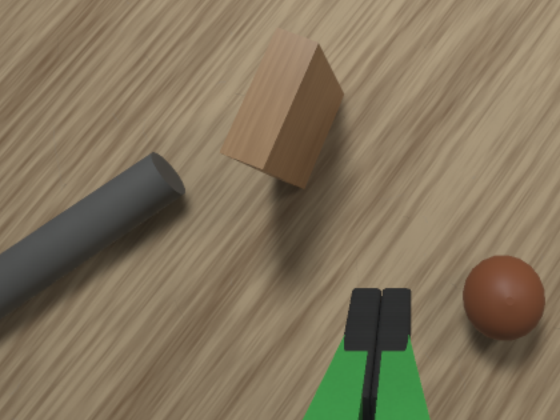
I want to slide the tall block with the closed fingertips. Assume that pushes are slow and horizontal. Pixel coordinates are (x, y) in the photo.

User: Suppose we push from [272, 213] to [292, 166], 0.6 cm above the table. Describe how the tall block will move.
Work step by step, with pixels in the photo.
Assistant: In the photo, it goes mostly up.
The center of mass is at [292, 118]. Projected to the push's height, it's at [306, 132].
The push's line passes through the center of mass.
Pushing up, through the center of mass, slides it with almost no turn.
Answer: It slides along with almost no turn.
